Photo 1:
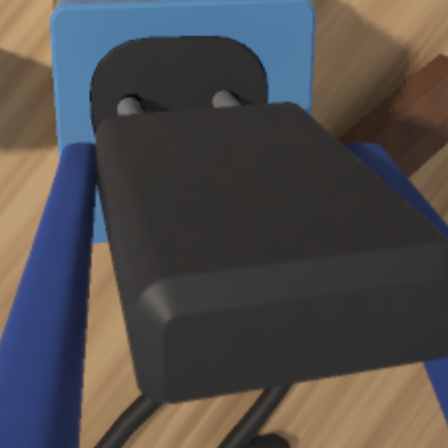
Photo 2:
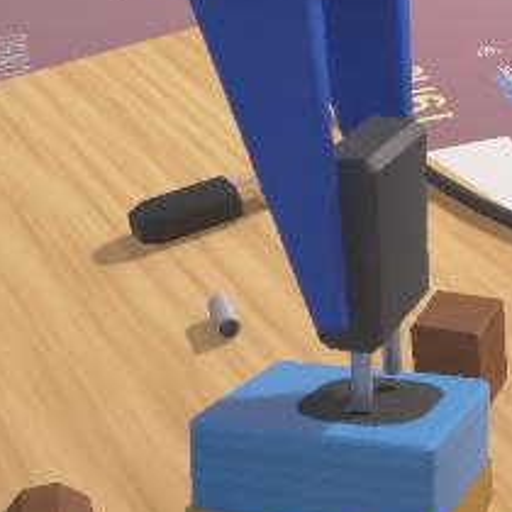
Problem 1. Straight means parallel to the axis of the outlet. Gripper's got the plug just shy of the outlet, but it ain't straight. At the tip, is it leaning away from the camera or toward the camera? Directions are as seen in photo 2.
Away
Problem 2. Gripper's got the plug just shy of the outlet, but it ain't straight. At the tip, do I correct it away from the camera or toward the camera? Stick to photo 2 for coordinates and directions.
Toward
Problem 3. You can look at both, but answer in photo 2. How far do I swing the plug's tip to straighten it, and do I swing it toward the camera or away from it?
10°, toward the camera
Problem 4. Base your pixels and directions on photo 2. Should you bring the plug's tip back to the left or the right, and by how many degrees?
The left, 2°
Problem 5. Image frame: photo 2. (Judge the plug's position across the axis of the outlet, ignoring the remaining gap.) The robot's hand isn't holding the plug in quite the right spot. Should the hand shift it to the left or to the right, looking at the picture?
It should shift it to the left.
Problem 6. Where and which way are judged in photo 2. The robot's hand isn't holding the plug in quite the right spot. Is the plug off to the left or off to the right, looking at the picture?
It's off to the right.
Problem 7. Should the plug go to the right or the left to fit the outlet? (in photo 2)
It should go to the left.
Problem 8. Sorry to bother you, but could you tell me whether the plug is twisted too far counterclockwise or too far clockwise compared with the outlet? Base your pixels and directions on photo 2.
Clockwise
